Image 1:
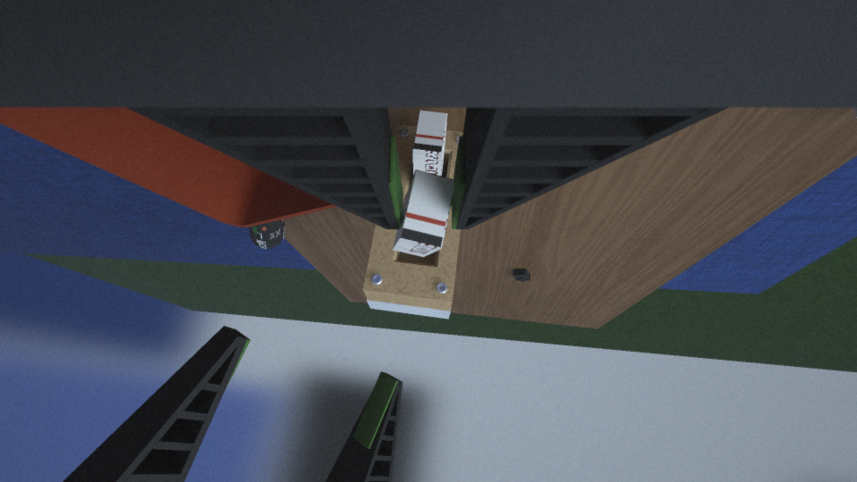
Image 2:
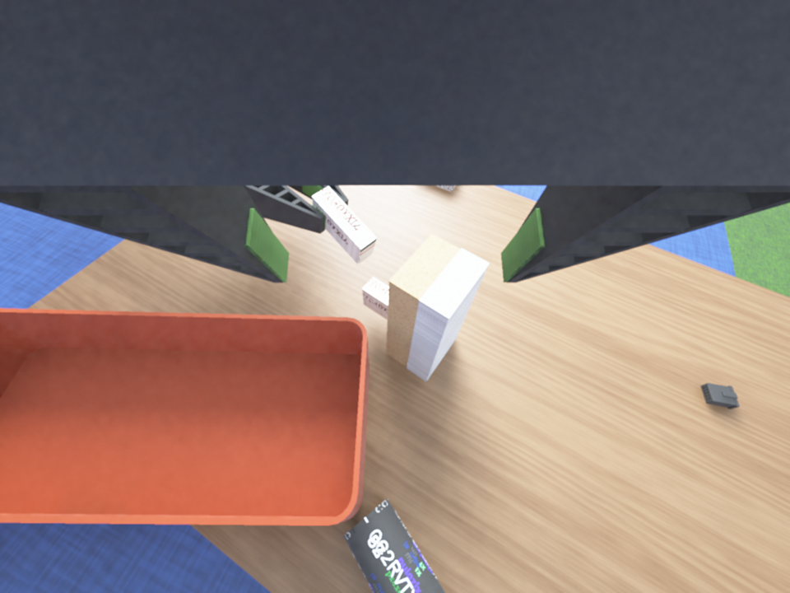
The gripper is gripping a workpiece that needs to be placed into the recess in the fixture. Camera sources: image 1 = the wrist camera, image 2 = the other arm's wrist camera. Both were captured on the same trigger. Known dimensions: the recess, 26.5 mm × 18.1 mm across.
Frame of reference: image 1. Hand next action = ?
Tilt the workpiece's tail end 6 degrees to the left and 17 degrees further from the camera, pivoting on its tip. Turn it 4 degrees anticlockwise, as seen from its tail end. Move the workpiece 2.3 mm to the right and 10.0 mm further from the camera. Then slide it straight in.
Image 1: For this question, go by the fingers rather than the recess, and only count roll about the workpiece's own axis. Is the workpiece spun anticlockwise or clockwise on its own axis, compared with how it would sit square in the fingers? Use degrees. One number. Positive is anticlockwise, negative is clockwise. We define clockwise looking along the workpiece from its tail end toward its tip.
-13
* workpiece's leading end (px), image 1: (413, 227)
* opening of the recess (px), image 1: (419, 235)
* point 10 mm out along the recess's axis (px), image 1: (419, 226)
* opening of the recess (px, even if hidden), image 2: (408, 286)
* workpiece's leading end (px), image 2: (367, 252)
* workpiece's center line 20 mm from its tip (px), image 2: (345, 228)
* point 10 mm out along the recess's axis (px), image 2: (395, 278)
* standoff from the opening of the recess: 31.3 mm
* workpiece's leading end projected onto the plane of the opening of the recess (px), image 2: (409, 277)
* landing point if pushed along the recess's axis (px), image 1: (414, 255)
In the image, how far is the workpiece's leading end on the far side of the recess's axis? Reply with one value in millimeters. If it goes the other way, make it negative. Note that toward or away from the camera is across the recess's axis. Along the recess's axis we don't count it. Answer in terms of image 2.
-9.0
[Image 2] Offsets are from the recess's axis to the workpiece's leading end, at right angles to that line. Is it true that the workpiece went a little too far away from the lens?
No
